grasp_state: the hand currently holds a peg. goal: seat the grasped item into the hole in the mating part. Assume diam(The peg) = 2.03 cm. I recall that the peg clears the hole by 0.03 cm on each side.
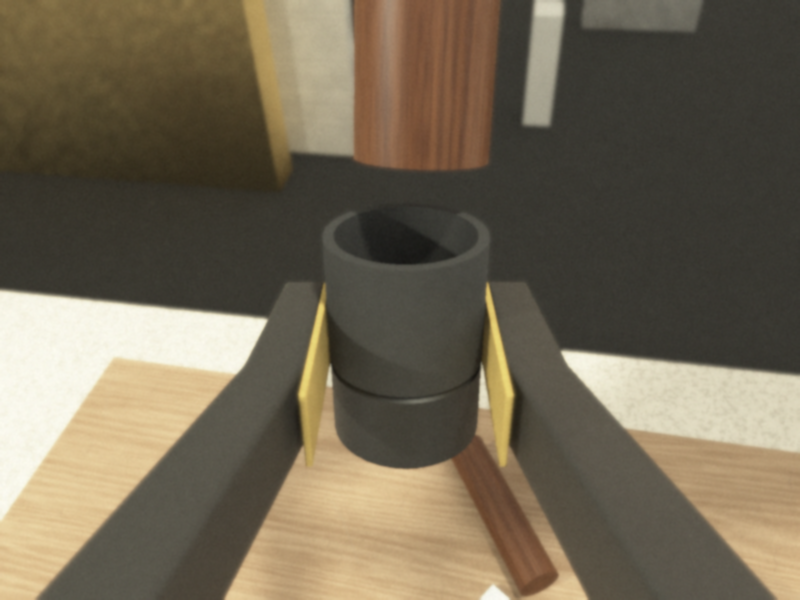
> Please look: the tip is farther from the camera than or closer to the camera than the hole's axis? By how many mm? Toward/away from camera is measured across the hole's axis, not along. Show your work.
Tip at (420, 159), hole at (406, 233)
Gap along the axis ≈ 7.8 mm
Pushed straight in, it lands at (420, 208)
Its miss has a component of 24.9 px farther from the camera
Scale that way ≈ 2.55 px/mm
Offset = 24.9 / 2.55 = 9.8 mm
Answer: 9.8 mm farther
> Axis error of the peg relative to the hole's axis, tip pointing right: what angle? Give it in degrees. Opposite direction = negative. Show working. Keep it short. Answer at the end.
Tip at (420, 159)
20 mm back along its center line: (426, 14)
If it were straight, that would be at (422, 15)
The difference has a component of 4.5 px right
At about 7.25 px/mm, that's 4.5 / 7.25 = 0.6 mm
Its rear end leans asin(0.6 / 20) = 2° that way, so its tip points left
Answer: -2
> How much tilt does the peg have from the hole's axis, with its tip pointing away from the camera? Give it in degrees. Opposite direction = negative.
-9
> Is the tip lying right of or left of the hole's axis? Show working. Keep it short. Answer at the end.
Tip at (420, 159), hole at (406, 233)
Gap along the axis ≈ 7.8 mm
Pushed straight in, it lands at (420, 208)
Its miss has a component of 14.0 px right
Scale that way ≈ 6.68 px/mm
Offset = 14.0 / 6.68 = 2.1 mm
Answer: right
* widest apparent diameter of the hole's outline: 145 px
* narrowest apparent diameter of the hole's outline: 58 px
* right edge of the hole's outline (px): (478, 233)
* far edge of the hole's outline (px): (406, 206)
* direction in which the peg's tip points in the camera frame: [-0.03, 0.94, 0.34]
